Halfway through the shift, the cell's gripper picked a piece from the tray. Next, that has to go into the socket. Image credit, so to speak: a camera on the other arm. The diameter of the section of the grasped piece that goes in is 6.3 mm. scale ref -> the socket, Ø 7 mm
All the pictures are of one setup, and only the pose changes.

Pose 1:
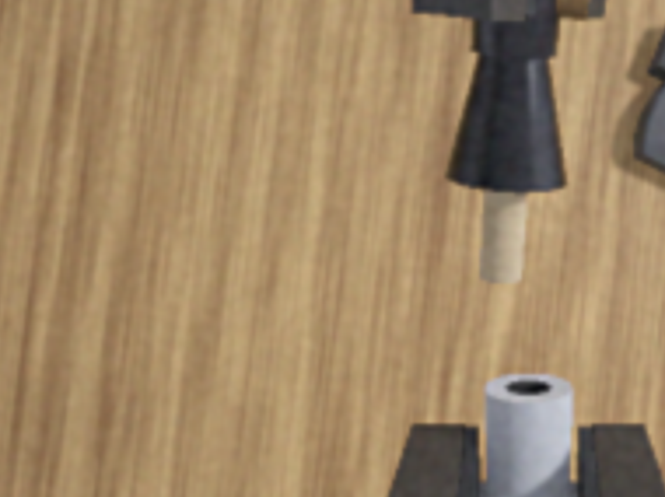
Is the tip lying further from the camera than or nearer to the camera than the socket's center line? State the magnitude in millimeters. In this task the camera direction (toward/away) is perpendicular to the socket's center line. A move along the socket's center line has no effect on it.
nearer, 2 mm
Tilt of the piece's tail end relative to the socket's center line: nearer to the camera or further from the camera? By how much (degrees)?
nearer, 5.8°
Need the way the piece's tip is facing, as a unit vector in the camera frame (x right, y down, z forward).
[-0.07, 0.93, 0.35]

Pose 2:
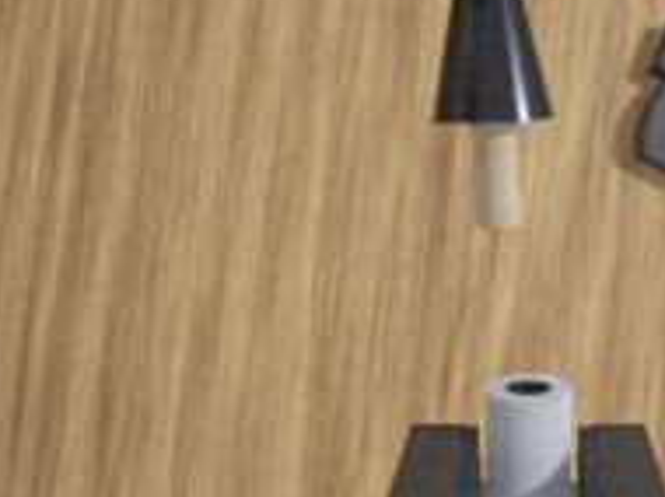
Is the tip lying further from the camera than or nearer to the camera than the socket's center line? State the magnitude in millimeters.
nearer, 2 mm
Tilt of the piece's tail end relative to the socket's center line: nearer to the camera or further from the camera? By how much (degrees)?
further, 1.3°
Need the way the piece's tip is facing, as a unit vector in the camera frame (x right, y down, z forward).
[0.04, 0.97, 0.23]

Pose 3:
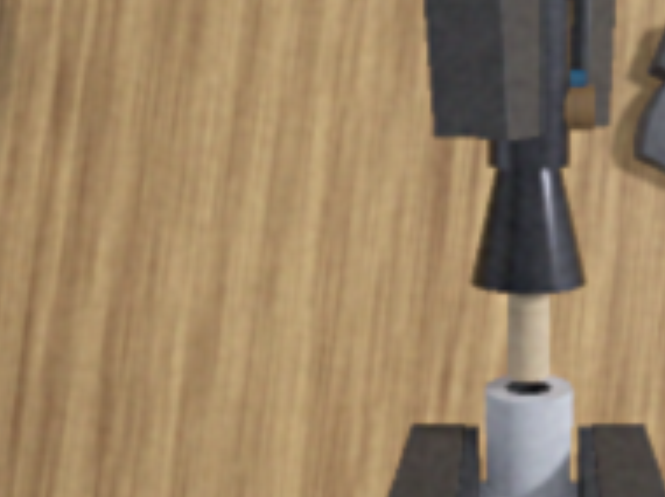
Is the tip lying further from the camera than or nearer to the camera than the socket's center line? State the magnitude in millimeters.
0 mm
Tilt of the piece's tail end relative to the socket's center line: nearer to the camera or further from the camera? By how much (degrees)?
0.0°
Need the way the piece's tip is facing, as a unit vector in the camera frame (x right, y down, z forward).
[0.00, 0.97, 0.26]

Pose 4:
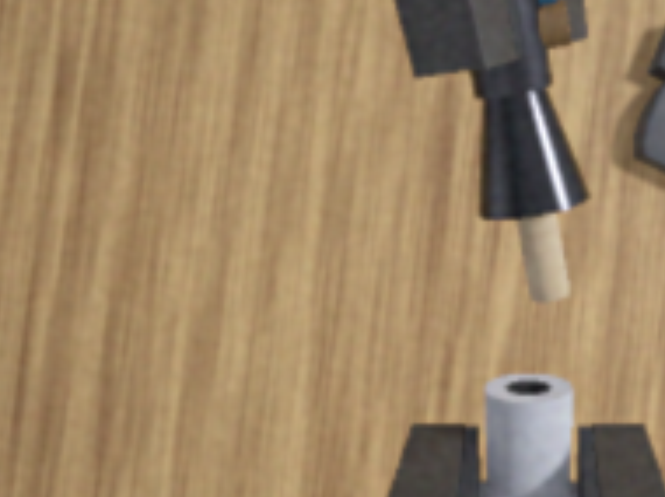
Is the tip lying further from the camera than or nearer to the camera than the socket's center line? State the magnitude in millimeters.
further, 6 mm
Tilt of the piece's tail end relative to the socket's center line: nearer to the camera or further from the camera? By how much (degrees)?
nearer, 4.1°
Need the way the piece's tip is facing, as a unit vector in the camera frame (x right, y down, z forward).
[0.17, 0.93, 0.32]

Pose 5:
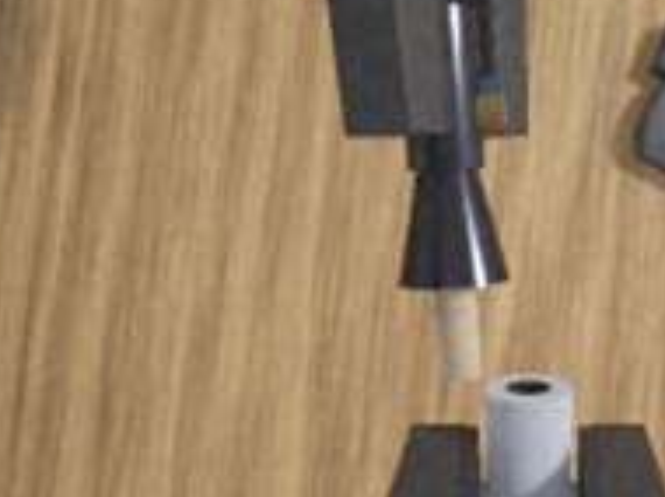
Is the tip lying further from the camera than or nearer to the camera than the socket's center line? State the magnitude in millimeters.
further, 2 mm
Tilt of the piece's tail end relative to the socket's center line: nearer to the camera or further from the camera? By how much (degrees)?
further, 6.8°
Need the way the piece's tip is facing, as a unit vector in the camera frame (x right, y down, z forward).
[0.06, 0.99, 0.14]
